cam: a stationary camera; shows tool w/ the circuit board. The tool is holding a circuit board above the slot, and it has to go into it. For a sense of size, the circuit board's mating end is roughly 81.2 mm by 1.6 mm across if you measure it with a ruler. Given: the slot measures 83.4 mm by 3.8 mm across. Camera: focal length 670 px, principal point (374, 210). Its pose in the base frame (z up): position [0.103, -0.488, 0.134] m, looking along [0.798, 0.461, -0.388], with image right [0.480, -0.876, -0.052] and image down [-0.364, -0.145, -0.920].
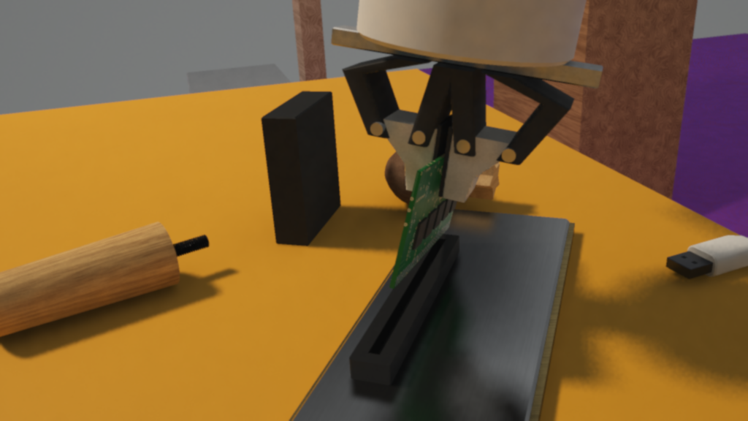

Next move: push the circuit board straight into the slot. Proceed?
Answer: Not yet. Tilt the circuit board's top 15° left and 7° closer to the camera, pivoting on its bottom. Move the circuit board 4.2 mm left and 12.0 mm closer to the camera. Then guide it straight in.
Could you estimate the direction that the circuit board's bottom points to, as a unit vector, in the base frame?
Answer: [-0.21, 0.18, -0.96]
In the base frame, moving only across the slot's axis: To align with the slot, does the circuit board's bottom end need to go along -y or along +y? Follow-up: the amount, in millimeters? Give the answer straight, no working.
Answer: -y, 1.5 mm
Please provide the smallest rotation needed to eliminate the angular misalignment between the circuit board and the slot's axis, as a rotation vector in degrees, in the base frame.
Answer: [-10, -12, 0]
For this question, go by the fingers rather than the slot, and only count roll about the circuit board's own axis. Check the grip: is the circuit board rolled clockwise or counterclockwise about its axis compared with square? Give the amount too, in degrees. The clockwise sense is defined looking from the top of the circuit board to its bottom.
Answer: 0°
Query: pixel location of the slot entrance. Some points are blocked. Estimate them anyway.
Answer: (412, 287)
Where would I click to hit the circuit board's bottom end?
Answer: (423, 253)
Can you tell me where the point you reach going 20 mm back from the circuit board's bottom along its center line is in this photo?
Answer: (436, 202)
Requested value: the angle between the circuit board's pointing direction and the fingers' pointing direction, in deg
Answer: 8°
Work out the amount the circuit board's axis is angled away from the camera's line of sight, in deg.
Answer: 71°
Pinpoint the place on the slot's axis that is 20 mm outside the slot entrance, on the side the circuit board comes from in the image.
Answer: (411, 236)
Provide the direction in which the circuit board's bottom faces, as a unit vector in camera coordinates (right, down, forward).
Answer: [-0.21, 0.93, 0.29]
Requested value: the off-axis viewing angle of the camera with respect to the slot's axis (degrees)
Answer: 60°
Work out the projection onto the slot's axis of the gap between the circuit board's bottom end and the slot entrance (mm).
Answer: 7.5 mm
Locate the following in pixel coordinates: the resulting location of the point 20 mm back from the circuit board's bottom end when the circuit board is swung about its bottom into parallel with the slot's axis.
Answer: (422, 203)
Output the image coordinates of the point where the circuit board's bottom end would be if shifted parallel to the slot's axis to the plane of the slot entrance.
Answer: (423, 271)
